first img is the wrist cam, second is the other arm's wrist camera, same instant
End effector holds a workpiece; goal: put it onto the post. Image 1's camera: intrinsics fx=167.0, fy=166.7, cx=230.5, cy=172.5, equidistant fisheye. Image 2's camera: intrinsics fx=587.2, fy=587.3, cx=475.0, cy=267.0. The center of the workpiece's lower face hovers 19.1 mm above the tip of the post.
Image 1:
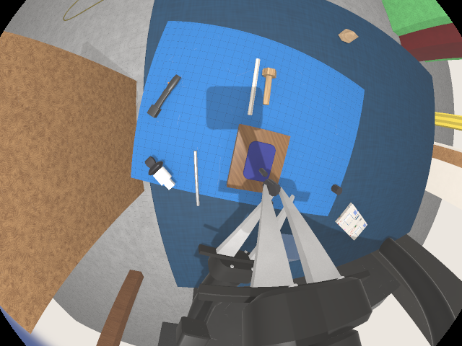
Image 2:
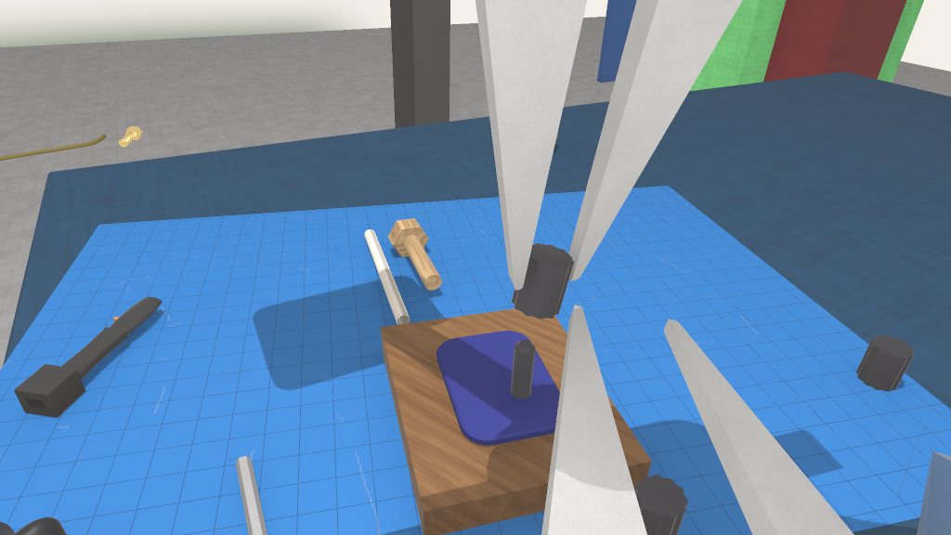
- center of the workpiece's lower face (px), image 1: (268, 184)
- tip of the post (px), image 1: (265, 174)
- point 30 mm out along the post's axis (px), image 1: (272, 182)
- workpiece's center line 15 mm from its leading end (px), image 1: (274, 189)
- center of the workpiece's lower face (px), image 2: (535, 305)
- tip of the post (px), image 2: (525, 343)
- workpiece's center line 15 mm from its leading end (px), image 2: (547, 261)
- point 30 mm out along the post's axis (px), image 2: (533, 263)
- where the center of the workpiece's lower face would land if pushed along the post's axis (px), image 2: (530, 355)
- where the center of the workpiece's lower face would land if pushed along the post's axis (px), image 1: (263, 179)
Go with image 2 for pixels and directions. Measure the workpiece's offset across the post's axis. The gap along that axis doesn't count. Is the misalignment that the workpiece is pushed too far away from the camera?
No
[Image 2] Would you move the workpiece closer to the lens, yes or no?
No
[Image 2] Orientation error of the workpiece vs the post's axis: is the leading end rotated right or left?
left
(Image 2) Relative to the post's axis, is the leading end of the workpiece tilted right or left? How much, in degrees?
left, 8.4°
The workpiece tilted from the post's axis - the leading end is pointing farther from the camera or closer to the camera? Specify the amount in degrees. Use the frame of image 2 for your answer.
closer, 4.9°
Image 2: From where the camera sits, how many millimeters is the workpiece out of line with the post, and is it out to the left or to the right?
1.9 mm, to the right
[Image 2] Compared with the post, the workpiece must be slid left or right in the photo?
Left
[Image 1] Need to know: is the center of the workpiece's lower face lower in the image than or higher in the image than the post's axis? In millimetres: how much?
lower, 5.8 mm
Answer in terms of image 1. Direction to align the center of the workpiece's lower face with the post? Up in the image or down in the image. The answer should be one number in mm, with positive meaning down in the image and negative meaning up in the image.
-5.8
